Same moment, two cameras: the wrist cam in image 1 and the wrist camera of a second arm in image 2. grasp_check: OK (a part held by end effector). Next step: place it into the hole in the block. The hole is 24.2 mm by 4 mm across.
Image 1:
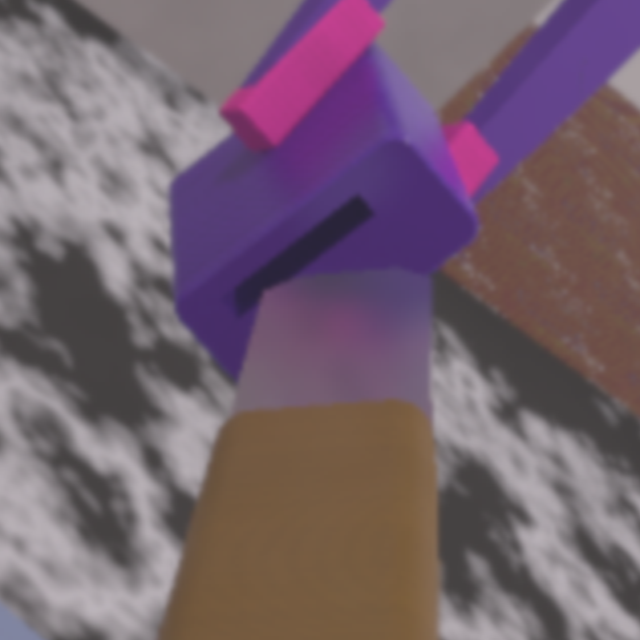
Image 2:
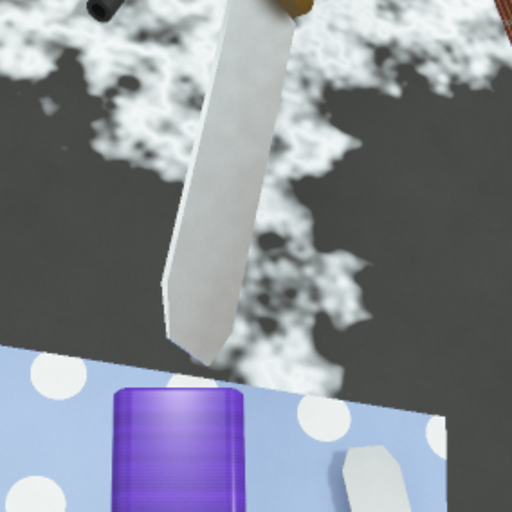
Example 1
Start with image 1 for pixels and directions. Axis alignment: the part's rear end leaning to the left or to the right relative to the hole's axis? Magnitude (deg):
left, 5°
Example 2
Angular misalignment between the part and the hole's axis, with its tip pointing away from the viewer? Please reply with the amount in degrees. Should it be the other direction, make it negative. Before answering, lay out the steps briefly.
If it were straight, the part would be seen about 24° from end-on
It's seen about 14° from end-on
Its rear end leans 24 - 14 = 10° toward the viewer, so its tip points away from the viewer
So: 10
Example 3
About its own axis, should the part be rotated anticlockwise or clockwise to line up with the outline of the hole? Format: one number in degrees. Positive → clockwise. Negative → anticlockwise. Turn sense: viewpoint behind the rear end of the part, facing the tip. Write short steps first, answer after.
Across its tip, its midline runs from [301, 278] to [397, 270]
Matched to the hole, that would run from [311, 302] to [387, 245]
So it's rolled about 33° clockwise
So: -33
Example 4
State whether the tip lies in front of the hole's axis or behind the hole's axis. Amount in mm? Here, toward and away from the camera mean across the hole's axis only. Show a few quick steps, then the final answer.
Image 1: tip at [349, 274], hole at [297, 256]
Image 2: tip at [188, 352], hole at [202, 422]
Let g be the gap along the axis, d the offset away from image 1's camera, and s the offset to the right in image 1
s ≈ 6.3 mm
In image 1 it looks 3.5 mm out along the axis: 0.39 g + 0.92 d - 0.02 s = 3.5
In image 2 it looks 11.9 mm out along the axis: 0.97 g - 0.11 d + 0.22 s = 11.9
Solving: g = 10.8 mm, d = -0.6 mm
So: in front, 0.6 mm
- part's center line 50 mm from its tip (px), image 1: [334, 381]
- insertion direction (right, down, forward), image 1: [-0.03, -0.34, 0.94]
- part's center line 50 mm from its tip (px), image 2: [244, 98]
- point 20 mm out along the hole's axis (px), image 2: [201, 313]
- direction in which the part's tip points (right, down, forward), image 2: [-0.21, 0.93, -0.30]
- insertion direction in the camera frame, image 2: [0.00, 0.95, -0.31]
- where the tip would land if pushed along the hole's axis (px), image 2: [188, 414]
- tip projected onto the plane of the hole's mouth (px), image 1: [341, 243]
